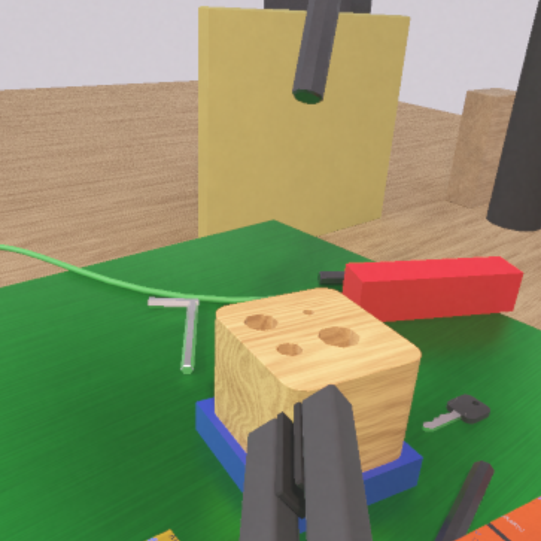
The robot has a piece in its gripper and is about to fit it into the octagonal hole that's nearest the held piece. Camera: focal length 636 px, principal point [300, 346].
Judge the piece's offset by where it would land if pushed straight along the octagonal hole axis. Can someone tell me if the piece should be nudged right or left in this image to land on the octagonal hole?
It should be nudged right.

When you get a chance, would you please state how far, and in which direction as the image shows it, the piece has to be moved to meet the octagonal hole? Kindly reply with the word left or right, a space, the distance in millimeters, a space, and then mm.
right 1.2 mm

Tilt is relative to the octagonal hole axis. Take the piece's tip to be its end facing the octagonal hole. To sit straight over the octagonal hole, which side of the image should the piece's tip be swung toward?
Right

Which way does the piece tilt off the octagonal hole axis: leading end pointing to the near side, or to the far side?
near side

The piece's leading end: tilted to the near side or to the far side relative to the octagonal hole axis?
near side

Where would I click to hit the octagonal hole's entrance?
[289, 348]

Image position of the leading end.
[307, 98]

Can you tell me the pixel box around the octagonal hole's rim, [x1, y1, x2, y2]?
[276, 342, 302, 355]

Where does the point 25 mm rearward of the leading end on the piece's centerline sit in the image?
[321, 21]

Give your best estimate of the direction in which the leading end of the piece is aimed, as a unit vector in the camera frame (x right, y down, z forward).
[-0.18, 0.98, -0.03]

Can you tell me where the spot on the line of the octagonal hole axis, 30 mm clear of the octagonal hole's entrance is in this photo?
[295, 276]

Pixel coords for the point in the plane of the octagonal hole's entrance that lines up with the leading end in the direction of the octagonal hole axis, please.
[286, 347]

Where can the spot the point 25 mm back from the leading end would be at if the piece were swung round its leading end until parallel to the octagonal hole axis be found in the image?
[314, 8]

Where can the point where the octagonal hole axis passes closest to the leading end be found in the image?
[310, 99]
